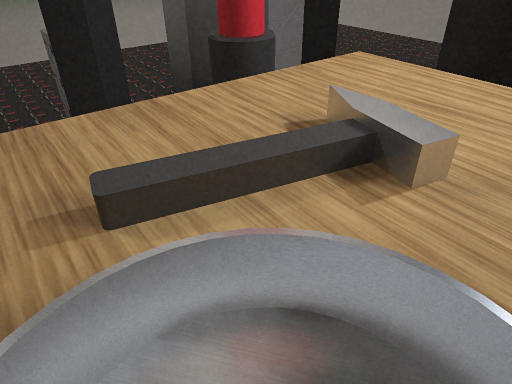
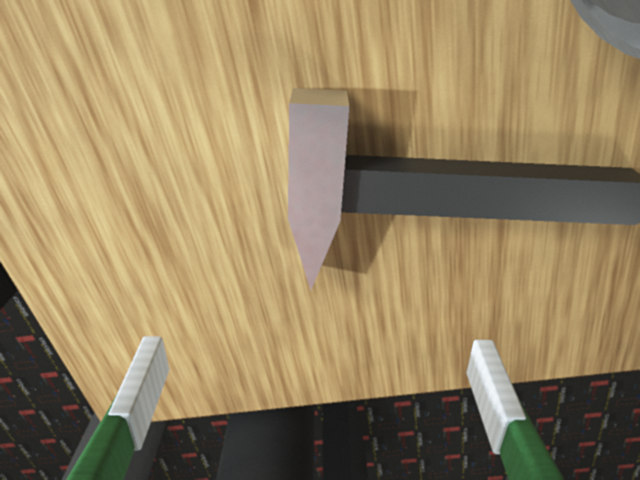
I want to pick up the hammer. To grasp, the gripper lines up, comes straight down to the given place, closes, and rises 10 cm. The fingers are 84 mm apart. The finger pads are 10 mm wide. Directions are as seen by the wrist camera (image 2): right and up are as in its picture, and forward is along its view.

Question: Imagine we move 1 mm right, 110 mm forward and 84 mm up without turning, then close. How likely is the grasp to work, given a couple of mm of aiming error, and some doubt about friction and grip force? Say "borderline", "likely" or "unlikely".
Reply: likely

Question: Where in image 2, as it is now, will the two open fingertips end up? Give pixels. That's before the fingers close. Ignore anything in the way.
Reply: (238, 135) and (403, 137)

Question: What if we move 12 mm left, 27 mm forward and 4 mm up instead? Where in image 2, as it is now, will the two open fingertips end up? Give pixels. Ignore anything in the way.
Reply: (155, 321) and (407, 323)

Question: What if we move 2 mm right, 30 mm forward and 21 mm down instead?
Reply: (199, 393) and (447, 396)
